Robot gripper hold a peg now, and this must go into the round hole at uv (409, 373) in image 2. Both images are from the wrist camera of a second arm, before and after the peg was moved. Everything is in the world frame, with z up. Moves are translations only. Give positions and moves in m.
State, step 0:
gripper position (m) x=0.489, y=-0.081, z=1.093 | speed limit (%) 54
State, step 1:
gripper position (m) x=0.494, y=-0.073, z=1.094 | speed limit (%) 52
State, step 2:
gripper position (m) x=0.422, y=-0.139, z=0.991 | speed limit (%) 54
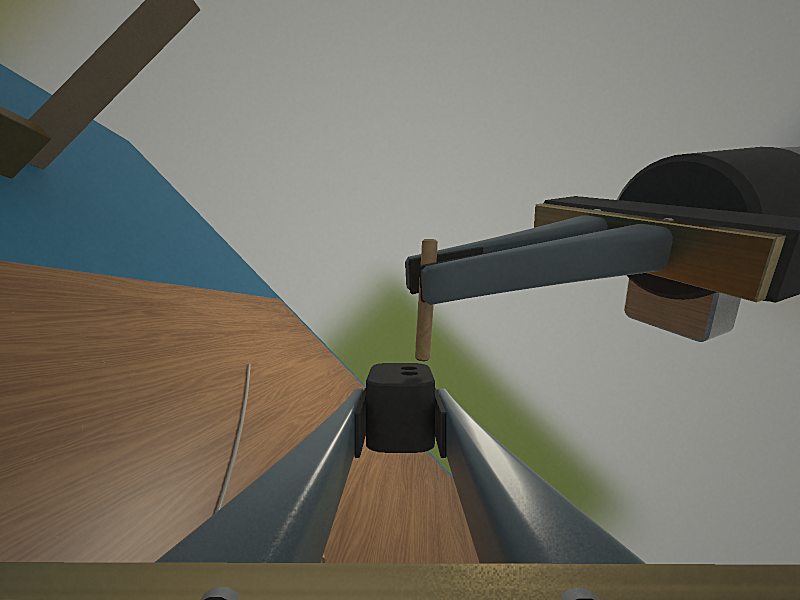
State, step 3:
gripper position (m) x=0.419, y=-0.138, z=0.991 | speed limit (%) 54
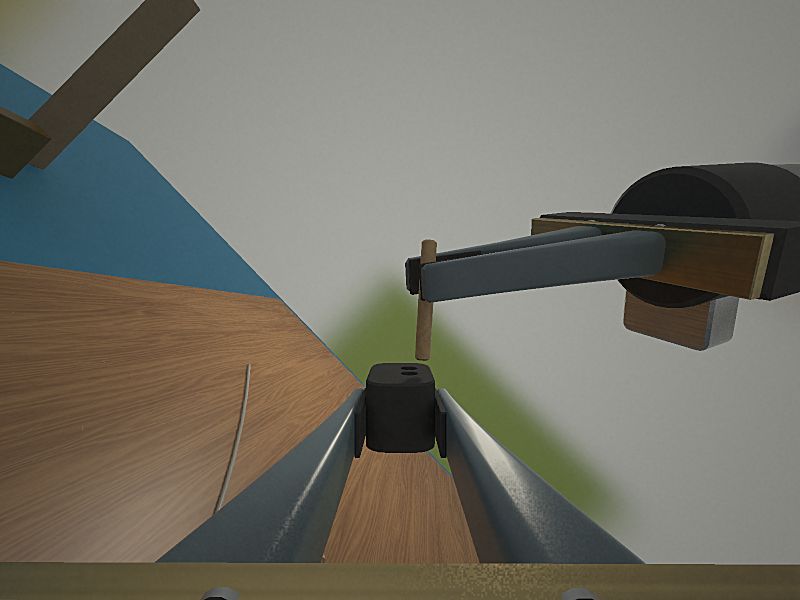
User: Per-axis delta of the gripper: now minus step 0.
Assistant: x=-0.070, y=-0.057, z=-0.102
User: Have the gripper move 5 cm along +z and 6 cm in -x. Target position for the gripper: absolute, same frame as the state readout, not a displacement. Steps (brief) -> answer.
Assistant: Now at x=0.419, y=-0.138, z=0.991
Move by x=-0.060, y=0.000, z=0.050
x: 0.419 - 0.060 = 0.359
y: -0.138 + 0.000 = -0.138
z: 0.991 + 0.050 = 1.041
Answer: x=0.359, y=-0.138, z=1.041
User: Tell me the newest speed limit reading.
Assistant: 54%
